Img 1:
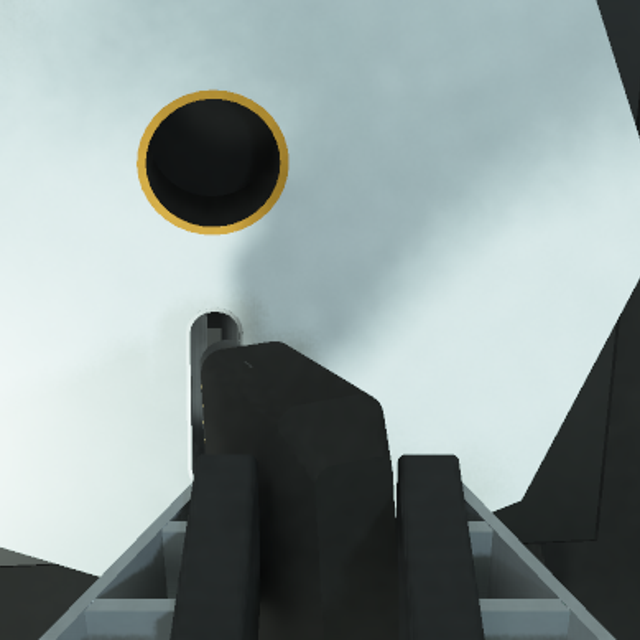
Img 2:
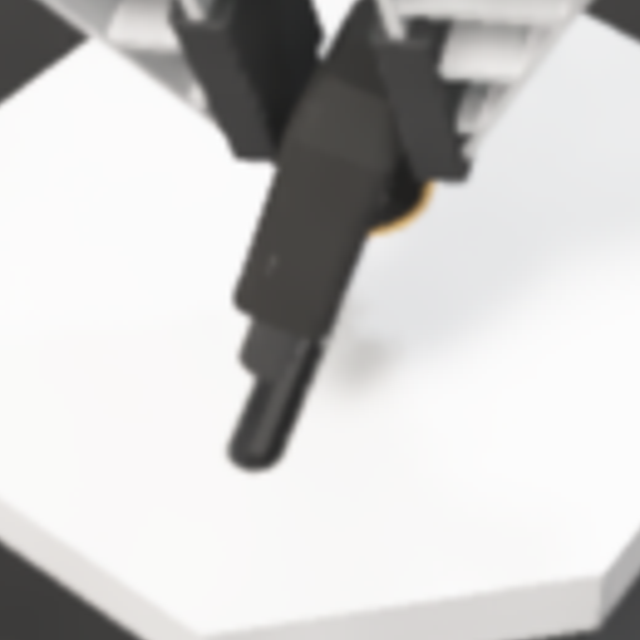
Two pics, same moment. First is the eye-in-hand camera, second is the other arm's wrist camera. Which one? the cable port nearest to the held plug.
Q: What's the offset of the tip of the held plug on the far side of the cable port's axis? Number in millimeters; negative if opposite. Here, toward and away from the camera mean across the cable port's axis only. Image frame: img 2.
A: 0.8
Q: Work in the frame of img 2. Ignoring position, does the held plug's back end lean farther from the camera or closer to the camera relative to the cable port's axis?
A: Farther
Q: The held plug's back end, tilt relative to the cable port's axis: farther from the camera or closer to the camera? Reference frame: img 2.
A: Farther
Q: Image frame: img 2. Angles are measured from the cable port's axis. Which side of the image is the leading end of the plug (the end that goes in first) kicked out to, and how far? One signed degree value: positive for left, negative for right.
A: 20°
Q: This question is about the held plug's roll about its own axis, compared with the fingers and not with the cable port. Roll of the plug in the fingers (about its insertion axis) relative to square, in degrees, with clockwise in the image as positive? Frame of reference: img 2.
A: -3°
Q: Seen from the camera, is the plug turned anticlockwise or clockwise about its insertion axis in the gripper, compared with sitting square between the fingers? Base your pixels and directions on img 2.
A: Anticlockwise
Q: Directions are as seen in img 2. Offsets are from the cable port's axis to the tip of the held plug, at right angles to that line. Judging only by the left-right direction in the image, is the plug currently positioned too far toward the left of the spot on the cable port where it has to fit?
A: No
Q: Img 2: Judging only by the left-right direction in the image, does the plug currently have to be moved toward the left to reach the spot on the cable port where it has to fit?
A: Yes
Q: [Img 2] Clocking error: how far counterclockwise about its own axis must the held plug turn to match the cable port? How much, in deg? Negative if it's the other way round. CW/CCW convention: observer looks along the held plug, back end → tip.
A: -1
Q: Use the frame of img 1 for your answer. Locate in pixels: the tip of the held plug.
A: (228, 443)
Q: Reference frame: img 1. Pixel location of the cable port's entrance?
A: (215, 401)
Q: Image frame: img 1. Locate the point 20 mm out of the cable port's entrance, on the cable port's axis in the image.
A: (217, 471)
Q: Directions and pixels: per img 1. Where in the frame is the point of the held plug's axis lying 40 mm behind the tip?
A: (339, 547)
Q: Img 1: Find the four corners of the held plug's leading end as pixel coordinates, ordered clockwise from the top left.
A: (197, 344), (246, 337), (258, 538), (211, 549)
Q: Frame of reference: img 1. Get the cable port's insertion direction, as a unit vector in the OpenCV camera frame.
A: [-0.10, -0.30, 0.95]
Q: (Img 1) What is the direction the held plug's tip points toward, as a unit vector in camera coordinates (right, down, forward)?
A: [-0.38, -0.07, 0.92]
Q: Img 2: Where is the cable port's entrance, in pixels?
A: (283, 381)
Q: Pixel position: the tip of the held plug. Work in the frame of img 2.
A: (289, 305)
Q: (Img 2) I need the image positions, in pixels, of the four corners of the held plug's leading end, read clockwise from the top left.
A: (294, 230), (342, 248), (283, 389), (229, 369)
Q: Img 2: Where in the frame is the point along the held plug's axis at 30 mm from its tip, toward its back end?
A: (351, 138)
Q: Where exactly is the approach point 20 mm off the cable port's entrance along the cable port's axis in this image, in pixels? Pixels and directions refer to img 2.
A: (269, 291)
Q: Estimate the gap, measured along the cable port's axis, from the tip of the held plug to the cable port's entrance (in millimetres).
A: 15.5 mm
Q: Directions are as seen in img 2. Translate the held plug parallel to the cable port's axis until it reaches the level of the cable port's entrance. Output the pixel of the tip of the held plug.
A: (299, 373)
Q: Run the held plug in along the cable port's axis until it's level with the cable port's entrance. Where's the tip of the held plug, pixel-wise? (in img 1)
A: (226, 391)
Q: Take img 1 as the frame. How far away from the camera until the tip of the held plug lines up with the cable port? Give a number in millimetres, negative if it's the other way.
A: 1.6
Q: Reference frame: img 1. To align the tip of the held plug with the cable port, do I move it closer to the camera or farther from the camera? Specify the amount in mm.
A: Farther, 1.6 mm
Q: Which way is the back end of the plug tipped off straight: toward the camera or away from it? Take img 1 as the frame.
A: The back end is tipped toward the camera.
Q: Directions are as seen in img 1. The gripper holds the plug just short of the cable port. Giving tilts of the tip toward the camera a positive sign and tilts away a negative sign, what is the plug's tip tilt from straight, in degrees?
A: -12°
